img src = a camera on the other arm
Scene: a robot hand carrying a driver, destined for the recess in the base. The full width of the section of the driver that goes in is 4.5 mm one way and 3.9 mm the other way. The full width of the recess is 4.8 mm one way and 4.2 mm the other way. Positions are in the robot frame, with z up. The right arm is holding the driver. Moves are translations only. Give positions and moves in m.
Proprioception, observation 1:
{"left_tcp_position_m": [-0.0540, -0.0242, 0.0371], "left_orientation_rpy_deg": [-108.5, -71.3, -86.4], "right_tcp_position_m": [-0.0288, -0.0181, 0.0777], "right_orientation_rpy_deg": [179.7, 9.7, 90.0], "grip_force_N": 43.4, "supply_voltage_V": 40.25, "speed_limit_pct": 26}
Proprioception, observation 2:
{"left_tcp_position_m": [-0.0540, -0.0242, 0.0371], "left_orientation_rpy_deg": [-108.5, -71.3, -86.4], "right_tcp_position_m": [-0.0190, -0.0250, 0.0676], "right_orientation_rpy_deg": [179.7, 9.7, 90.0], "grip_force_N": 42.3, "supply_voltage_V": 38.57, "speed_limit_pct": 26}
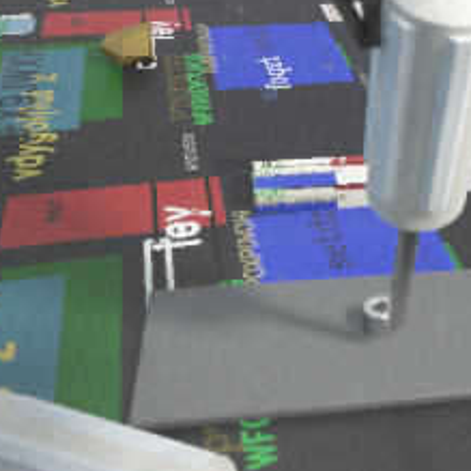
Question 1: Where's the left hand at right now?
[-0.0540, -0.0242, 0.0371]

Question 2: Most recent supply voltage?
38.57 V
